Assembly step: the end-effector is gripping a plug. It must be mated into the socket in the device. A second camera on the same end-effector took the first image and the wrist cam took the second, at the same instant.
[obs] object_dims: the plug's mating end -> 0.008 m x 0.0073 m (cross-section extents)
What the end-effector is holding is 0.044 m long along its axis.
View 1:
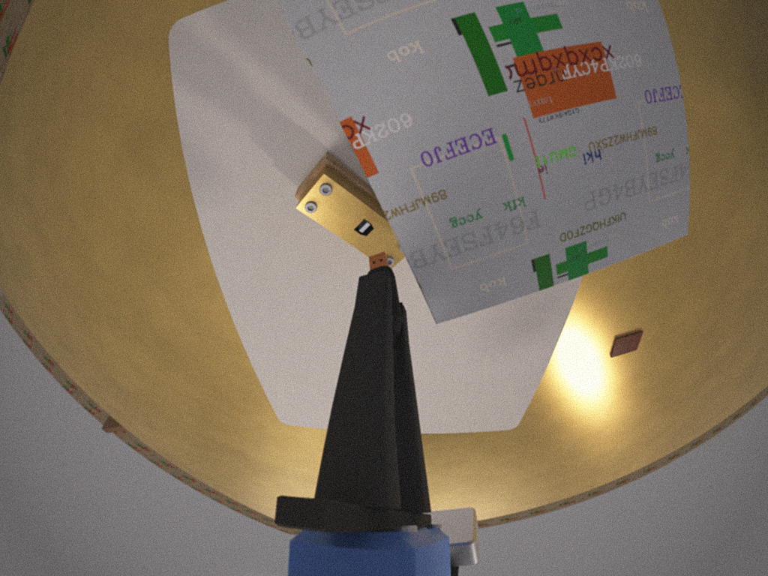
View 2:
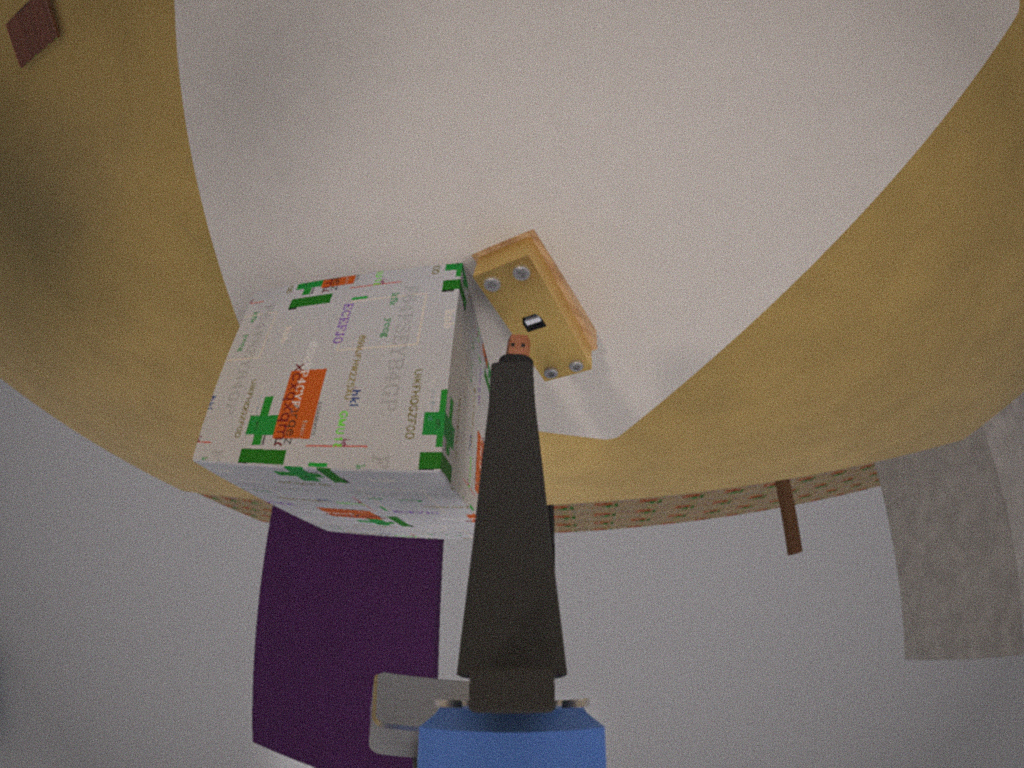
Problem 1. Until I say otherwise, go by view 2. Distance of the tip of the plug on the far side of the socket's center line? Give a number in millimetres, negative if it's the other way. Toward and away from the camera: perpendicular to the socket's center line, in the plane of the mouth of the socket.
-7.4
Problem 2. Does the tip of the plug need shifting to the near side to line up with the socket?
no
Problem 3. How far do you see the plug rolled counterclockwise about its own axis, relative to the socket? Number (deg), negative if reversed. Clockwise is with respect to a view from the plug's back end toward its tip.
-27.9
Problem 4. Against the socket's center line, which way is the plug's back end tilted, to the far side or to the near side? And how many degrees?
2.0 deg to the near side
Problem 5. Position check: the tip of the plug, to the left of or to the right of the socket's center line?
left
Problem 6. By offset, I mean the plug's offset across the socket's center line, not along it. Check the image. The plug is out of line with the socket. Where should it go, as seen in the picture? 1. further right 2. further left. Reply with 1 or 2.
1
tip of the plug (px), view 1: (379, 259)
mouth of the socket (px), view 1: (364, 228)
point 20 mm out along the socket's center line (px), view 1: (365, 250)
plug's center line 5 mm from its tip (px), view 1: (380, 266)
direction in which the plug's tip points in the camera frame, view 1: [-0.09, -0.69, 0.72]
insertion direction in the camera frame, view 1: [-0.08, -0.66, 0.74]
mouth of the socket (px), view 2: (533, 322)
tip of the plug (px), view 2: (519, 341)
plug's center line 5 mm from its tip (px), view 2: (518, 351)
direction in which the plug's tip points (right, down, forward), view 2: [0.10, -0.73, 0.67]
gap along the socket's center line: 19.7 mm
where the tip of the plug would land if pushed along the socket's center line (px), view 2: (523, 307)
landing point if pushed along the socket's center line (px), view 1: (376, 237)
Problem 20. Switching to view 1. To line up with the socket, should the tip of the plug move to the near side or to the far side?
near side
